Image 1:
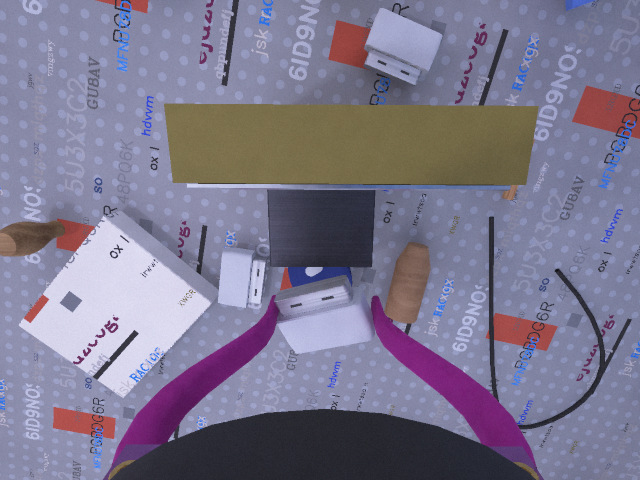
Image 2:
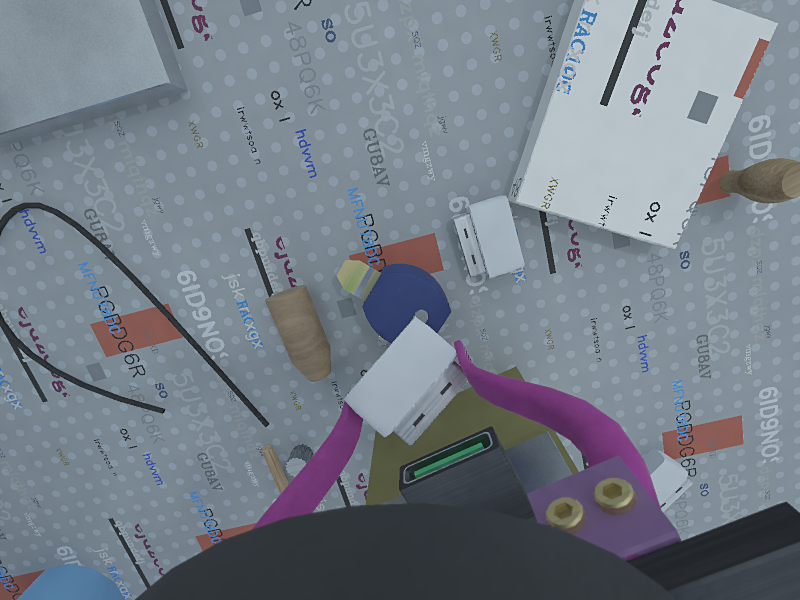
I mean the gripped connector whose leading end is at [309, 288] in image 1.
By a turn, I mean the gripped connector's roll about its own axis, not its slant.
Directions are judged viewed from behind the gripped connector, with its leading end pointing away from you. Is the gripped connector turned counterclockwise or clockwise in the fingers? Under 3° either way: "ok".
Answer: counterclockwise
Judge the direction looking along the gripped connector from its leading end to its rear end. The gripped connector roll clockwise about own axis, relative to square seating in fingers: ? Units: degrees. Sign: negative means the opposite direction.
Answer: 9
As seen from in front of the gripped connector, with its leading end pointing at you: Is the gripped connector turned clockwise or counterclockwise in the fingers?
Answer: clockwise
